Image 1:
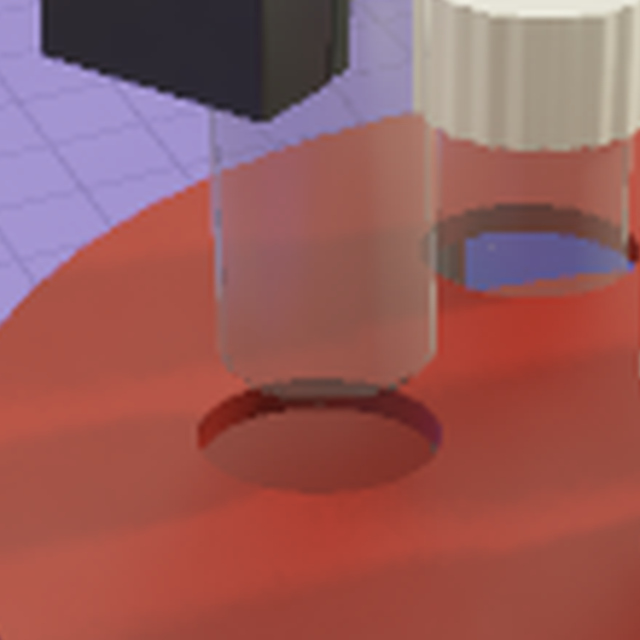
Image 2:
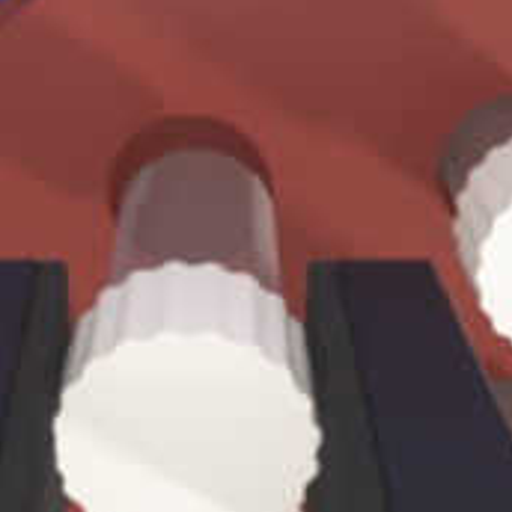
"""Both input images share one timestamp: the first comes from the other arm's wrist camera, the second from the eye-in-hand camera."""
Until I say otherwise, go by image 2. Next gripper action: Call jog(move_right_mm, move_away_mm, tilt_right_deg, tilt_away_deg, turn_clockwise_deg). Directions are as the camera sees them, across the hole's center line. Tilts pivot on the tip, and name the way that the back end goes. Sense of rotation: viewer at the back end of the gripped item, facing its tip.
jog(-0.8, -0.2, 1, 1, 0)
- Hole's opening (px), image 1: [320, 434]
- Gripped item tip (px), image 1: [328, 357]
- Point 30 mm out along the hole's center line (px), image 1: [321, 78]
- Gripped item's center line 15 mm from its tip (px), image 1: [322, 180]
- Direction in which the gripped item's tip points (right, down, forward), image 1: [-0.04, 0.89, 0.45]
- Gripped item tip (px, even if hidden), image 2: [196, 216]
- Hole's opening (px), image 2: [189, 192]
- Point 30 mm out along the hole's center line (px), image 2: [189, 318]
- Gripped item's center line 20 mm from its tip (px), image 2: [192, 298]
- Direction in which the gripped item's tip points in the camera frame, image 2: [0.03, -0.48, 0.88]
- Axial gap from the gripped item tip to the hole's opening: 6 mm
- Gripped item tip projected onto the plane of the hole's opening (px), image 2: [196, 193]
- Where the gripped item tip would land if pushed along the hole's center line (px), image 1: [328, 430]
